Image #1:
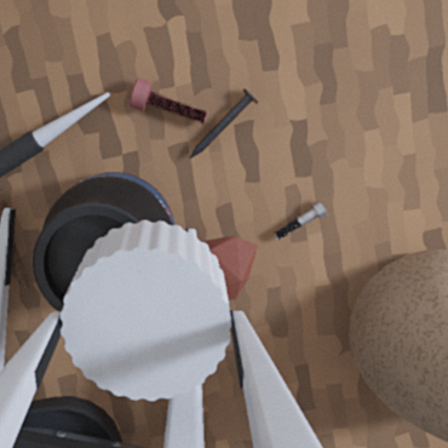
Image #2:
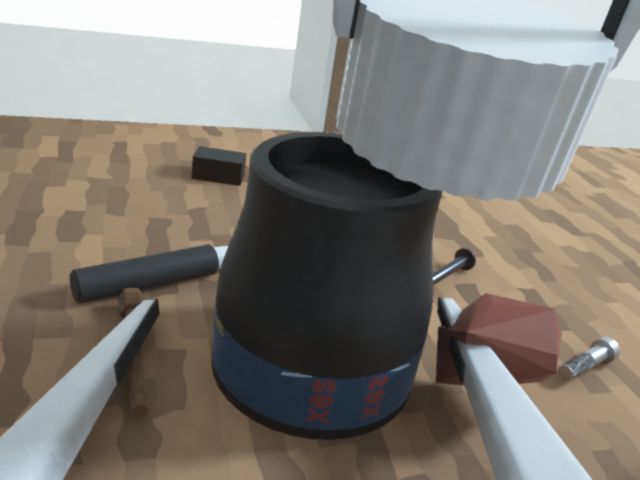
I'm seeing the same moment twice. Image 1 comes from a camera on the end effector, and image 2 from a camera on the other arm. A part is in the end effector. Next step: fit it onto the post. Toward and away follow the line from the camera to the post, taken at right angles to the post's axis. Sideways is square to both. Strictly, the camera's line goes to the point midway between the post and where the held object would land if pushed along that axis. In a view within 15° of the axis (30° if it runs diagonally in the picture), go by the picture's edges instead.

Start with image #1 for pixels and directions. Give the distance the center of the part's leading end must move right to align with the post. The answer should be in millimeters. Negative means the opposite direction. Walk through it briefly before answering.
Leading end at (150, 291), post at (95, 266)
Gap along the axis ≈ 13.2 mm
Pushed straight on, it lands at (152, 282)
Its miss has a component of 59.1 px right
Scale that way ≈ 2.34 px/mm
Offset = 59.1 / 2.34 = 25.3 mm
Final answer: -25.3
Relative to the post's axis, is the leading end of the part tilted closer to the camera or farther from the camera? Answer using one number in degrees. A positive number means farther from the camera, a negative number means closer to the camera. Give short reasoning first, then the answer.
If it were straight, the part would be seen about 18° from end-on
It's seen about 24° from end-on
Its rear end leans 24 - 18 = 6° farther from the camera, so its leading end points closer to the camera
Final answer: -6
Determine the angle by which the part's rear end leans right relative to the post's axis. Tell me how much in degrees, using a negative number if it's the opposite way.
2
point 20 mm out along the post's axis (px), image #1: (87, 279)
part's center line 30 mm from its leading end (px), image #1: (145, 326)
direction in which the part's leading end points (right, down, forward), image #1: [0.03, -0.35, 0.94]
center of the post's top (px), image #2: (347, 164)
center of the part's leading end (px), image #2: (449, 138)
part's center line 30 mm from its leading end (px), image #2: (483, 23)
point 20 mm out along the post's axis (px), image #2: (360, 94)
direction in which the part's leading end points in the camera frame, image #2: [-0.15, 0.81, 0.57]
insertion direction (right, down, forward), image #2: [-0.14, 0.87, 0.47]
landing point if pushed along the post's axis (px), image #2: (437, 184)
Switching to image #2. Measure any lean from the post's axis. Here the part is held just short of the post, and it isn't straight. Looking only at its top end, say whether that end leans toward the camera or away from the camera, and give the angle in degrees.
Toward the camera, 6°
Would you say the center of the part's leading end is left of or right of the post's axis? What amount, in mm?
right, 25.3 mm
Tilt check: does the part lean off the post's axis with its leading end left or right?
left
